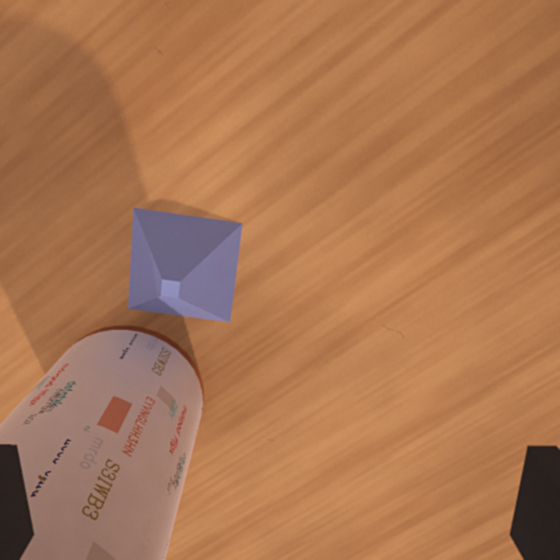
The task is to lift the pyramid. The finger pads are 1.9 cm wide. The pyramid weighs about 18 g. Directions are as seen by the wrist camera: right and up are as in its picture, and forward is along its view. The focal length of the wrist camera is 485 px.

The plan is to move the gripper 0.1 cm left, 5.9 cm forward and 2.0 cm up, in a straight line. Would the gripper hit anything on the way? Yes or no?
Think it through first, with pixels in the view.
Path of the gripper's tip: (273, 486) to (274, 335)
Height above the table: 12.3 cm to 6.1 cm
Nothing is in the way.
Answer: No
